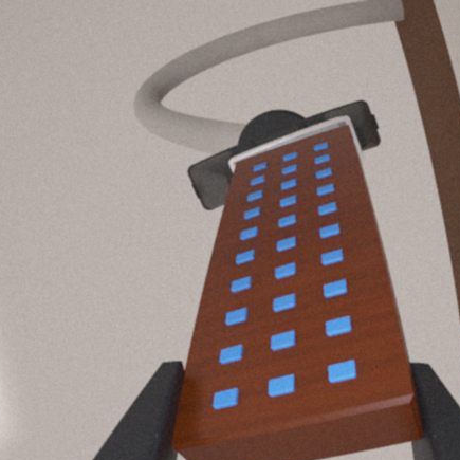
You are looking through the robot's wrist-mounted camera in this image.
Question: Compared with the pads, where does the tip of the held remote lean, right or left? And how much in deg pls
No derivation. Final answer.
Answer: 0°

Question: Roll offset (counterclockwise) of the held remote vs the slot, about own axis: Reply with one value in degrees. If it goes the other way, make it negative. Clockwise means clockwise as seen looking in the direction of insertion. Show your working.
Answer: Across its tip, its midline runs from (245, 174) to (351, 139)
Matched to the slot, that would run from (245, 174) to (351, 139)
So it's rolled about 0°
Answer: 0

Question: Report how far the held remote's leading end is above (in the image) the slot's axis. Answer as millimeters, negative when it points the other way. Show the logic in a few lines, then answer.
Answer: Tip at (297, 156), slot at (297, 160)
Gap along the axis ≈ 16.2 mm
Pushed straight in, it lands at (294, 154)
Its miss has a component of 5.7 px up in the image
Scale that way ≈ 2.19 px/mm
Offset = 5.7 / 2.19 = 2.6 mm
Answer: 2.6

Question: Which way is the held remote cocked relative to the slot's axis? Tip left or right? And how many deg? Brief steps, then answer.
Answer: Tip at (297, 156)
50 mm back along its center line: (296, 216)
If it were straight, that would be at (309, 164)
The difference has a component of 11.8 px left
At about 3.2 px/mm, that's 11.8 / 3.2 = 3.7 mm
Its rear end leans asin(3.7 / 50) = 4° that way, so its tip points right
Answer: 4° right

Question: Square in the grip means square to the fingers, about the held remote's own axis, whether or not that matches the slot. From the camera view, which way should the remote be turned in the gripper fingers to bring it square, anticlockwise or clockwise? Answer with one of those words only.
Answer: clockwise

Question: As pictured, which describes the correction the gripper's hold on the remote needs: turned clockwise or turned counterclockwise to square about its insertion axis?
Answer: It needs to be turned clockwise.

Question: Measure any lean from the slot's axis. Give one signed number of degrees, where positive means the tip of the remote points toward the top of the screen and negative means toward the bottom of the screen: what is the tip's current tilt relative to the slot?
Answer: 20

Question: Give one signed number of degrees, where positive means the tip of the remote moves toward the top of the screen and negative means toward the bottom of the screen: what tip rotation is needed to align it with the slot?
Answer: -20
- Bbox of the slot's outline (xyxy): [234, 120, 360, 201]
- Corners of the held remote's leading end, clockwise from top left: (239, 162), (346, 126), (356, 153), (251, 186)
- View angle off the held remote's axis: 23°
